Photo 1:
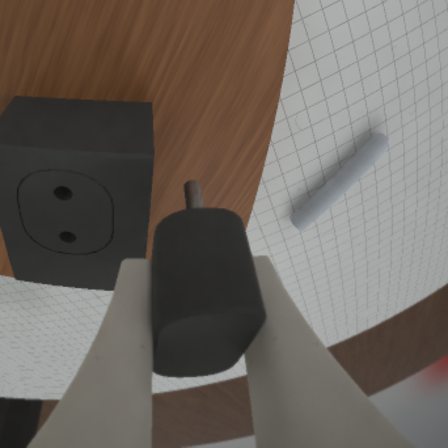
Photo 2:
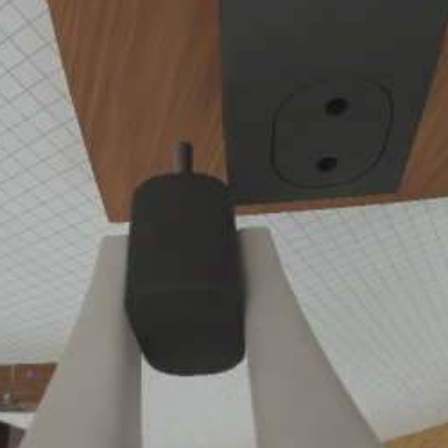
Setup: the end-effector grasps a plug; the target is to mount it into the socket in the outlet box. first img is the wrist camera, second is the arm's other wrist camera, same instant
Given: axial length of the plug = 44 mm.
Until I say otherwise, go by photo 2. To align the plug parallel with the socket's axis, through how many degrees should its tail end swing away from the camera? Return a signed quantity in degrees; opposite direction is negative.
3
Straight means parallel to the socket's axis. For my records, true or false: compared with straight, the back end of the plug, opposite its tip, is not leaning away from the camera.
True
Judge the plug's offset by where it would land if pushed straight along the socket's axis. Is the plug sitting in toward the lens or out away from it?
out
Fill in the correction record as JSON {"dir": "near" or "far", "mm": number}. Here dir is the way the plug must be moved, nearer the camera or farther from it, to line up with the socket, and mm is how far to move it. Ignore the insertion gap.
{"dir": "near", "mm": 3.1}
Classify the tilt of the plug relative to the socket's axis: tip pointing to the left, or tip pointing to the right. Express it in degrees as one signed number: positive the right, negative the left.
0
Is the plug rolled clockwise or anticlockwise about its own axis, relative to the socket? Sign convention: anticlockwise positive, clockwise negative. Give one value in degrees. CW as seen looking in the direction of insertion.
0
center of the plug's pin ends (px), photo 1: [187, 209]
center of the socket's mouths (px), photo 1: [65, 216]
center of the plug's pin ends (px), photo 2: [186, 176]
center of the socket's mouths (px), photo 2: [331, 137]
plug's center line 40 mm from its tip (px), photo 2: [189, 323]
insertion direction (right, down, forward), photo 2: [-0.10, -0.69, 0.72]
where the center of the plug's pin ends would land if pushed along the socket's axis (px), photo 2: [186, 169]
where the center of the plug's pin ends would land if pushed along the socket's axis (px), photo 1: [186, 203]
